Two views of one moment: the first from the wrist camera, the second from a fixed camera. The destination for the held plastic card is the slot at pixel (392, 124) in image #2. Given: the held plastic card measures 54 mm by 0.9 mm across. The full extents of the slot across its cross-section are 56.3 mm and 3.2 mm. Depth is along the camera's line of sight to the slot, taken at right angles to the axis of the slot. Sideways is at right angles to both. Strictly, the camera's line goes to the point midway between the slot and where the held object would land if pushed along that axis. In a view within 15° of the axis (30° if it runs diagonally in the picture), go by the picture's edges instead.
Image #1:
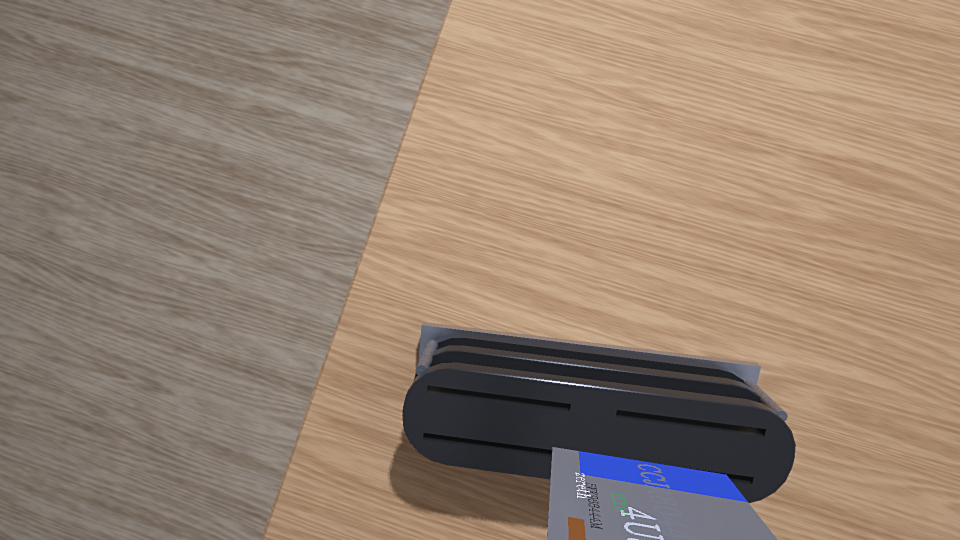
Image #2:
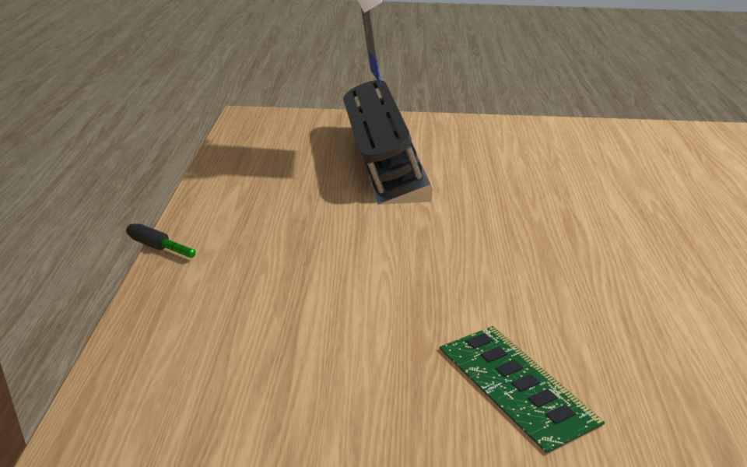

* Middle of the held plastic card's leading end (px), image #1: [636, 461]
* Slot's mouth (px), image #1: [690, 423]
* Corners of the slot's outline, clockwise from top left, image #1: [616, 409], [766, 429], [764, 436], [615, 417]
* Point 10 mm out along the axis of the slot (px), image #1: [699, 437]
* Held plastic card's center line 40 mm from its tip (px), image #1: [659, 522]
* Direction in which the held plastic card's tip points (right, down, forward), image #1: [0.17, 0.00, 0.98]
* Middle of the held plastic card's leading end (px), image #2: [375, 77]
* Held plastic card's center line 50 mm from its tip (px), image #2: [366, 15]
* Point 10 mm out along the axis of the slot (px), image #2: [388, 114]
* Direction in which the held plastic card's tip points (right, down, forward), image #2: [0.15, 0.89, 0.42]
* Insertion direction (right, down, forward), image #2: [0.33, 0.78, 0.53]
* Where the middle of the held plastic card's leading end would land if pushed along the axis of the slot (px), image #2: [388, 111]
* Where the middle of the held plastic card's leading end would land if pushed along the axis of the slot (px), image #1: [616, 411]
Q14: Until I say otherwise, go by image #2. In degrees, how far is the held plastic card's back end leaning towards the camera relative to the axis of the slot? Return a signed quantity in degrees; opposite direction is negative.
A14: -7
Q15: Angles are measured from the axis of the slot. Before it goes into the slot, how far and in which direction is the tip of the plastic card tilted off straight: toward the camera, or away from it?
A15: 7° toward the camera
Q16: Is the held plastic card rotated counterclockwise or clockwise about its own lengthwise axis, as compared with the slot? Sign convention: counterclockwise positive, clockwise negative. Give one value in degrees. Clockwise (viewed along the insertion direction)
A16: 2
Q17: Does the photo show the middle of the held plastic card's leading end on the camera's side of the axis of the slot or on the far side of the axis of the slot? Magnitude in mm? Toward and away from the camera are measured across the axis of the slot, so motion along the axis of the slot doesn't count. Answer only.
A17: Far side, 28.1 mm
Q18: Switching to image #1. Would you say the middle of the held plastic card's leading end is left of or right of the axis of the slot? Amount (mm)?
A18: Left, 22.5 mm
